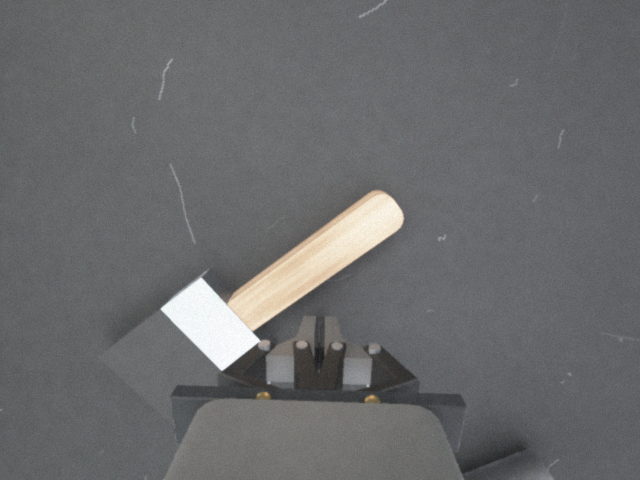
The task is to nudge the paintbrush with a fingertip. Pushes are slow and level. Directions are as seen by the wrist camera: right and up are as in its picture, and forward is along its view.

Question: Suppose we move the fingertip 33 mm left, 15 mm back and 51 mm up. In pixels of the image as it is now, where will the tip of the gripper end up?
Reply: (246, 222)

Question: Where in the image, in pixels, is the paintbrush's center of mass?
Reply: (231, 319)

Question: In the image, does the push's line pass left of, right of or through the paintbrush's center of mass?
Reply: Right of it

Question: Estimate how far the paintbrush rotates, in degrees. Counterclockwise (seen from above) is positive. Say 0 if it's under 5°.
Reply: 36

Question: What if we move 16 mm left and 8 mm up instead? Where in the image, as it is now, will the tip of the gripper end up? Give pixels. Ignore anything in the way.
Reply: (287, 310)

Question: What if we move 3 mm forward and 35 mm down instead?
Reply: (319, 395)

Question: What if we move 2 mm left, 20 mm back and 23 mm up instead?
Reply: (314, 287)
